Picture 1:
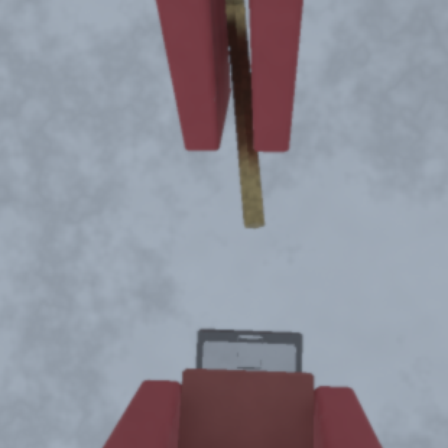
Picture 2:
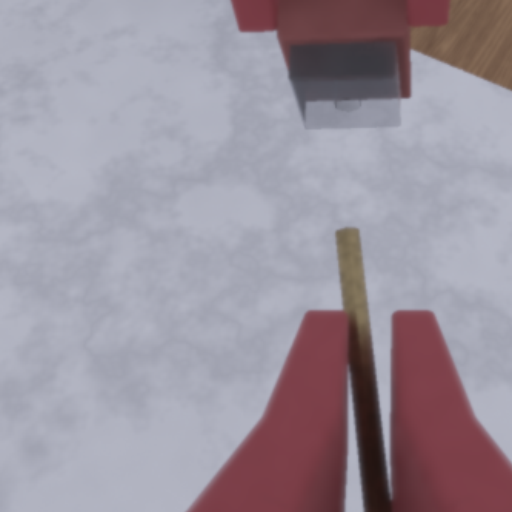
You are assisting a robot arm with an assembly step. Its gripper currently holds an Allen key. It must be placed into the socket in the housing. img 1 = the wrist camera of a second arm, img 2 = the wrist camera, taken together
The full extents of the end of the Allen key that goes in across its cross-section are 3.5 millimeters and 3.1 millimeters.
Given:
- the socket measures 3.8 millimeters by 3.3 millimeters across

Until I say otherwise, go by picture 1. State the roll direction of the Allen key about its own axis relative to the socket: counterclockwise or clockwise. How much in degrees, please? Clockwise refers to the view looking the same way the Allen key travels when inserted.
Can't tell exactly from this view: somewhere between 10 degrees clockwise and 18 degrees counterclockwise. I'd look again from closer, or from another side.

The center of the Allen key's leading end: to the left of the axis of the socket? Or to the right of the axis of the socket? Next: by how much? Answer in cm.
0.00 cm

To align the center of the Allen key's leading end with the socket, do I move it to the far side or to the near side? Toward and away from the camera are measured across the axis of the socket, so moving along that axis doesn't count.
Near side

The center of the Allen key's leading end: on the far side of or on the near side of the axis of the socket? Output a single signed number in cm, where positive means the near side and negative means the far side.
-0.25

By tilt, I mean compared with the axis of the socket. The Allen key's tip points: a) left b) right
b
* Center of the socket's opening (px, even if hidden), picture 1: (250, 337)
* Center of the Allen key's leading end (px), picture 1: (254, 226)
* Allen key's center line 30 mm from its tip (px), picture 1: (238, 42)
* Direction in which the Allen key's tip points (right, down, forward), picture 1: [0.09, 0.96, -0.26]
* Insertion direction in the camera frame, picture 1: [-0.03, 0.97, -0.26]
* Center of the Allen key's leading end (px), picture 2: (347, 231)
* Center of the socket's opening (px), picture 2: (347, 105)
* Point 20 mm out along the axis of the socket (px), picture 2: (344, 251)
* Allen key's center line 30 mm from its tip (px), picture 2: (375, 489)
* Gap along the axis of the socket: 1.66 cm
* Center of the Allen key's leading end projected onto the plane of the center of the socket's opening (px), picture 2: (349, 114)
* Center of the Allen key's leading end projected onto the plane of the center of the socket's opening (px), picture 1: (249, 339)

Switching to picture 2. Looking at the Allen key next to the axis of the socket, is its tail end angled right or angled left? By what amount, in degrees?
Right, 7 degrees
